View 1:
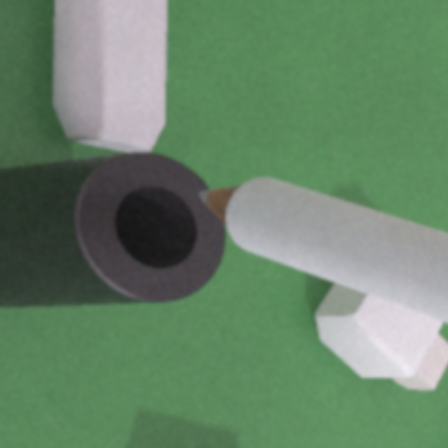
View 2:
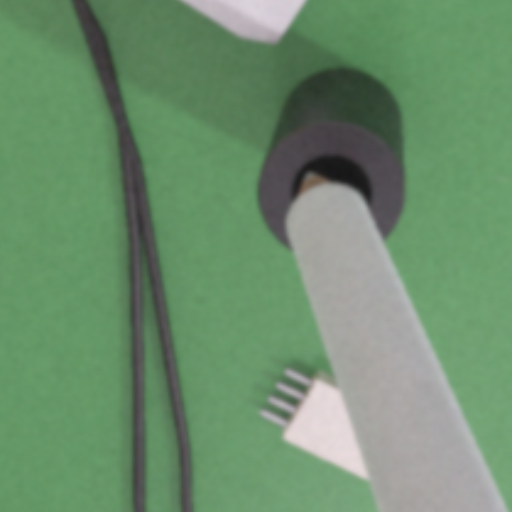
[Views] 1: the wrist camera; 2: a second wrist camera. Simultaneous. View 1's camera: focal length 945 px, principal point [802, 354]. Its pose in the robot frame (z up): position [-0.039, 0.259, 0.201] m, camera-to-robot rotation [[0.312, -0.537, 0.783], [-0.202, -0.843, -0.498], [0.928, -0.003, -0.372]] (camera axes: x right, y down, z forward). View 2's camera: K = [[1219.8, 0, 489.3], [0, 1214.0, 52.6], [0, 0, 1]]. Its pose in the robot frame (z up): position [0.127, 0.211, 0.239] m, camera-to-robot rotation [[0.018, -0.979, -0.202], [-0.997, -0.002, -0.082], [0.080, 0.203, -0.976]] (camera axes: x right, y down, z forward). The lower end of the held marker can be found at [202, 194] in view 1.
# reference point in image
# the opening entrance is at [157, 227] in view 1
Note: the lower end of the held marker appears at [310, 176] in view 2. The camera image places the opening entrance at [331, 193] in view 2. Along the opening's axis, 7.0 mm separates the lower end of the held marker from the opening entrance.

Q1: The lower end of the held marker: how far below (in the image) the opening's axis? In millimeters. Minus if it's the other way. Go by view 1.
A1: -4.7

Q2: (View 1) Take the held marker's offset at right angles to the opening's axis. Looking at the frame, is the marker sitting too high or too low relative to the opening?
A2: Too high

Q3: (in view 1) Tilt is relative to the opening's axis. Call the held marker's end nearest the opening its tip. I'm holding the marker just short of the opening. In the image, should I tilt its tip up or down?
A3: Down

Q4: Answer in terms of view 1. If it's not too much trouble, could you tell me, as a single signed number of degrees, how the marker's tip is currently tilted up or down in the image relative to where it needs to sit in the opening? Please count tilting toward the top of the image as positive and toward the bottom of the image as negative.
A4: +16°

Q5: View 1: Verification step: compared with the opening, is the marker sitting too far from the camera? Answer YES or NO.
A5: YES

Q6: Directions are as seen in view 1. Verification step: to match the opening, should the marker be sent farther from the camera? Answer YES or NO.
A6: NO

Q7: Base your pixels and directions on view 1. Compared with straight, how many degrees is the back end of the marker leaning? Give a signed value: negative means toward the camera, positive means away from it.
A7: -4°

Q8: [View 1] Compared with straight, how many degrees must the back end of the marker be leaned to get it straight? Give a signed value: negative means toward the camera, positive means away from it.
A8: +4°

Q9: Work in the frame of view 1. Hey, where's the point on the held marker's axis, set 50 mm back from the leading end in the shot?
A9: [424, 269]

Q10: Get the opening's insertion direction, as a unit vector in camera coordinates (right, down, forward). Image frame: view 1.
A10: [-0.93, 0.00, 0.37]

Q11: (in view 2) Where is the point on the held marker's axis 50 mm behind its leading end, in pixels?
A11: [380, 353]

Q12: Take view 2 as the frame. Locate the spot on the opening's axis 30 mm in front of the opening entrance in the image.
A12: [321, 258]

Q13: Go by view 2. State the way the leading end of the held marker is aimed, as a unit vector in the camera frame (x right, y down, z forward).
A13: [-0.30, -0.36, 0.88]

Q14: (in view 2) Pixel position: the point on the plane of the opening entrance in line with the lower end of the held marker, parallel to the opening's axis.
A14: [312, 163]

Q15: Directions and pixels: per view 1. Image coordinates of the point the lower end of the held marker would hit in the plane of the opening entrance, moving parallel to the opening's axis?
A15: [173, 197]

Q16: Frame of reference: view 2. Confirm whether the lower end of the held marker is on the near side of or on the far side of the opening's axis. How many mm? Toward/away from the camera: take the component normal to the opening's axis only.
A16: near side, 4.6 mm

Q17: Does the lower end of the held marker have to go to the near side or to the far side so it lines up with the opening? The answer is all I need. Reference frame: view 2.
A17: far side

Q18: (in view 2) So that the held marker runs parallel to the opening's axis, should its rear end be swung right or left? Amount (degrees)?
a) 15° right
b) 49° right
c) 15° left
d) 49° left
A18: c

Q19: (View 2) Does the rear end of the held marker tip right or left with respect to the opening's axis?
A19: right
